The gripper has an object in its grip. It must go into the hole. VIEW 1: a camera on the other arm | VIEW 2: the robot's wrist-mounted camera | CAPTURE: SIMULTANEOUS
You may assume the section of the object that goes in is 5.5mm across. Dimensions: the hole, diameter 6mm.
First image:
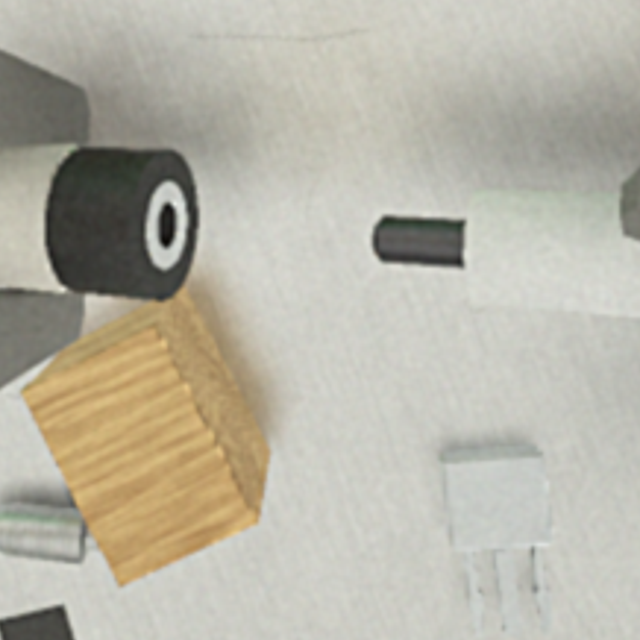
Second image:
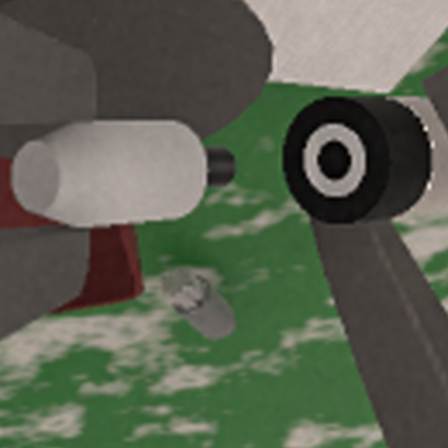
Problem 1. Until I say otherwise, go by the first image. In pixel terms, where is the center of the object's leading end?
[376, 238]

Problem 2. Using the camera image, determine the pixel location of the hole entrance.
[167, 225]

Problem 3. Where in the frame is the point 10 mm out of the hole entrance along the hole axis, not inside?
[241, 229]

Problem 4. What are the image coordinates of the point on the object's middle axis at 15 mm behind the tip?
[515, 247]

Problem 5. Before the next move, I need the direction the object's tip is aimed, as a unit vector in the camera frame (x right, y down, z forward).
[-0.88, -0.01, 0.47]

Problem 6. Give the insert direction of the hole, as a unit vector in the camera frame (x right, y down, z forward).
[-0.88, -0.01, 0.47]

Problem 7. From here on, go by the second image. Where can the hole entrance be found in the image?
[334, 160]

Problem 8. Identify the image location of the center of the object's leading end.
[223, 166]

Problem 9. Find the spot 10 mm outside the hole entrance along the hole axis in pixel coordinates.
[295, 162]

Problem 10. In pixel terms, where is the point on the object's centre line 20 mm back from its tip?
[121, 172]

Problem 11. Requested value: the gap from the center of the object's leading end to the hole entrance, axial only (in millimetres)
26.4

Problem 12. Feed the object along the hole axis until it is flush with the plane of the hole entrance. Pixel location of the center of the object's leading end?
[334, 160]

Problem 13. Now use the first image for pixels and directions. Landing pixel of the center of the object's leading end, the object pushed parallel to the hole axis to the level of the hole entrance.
[167, 225]

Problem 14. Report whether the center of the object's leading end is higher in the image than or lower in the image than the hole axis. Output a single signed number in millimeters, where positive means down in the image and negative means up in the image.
0.0
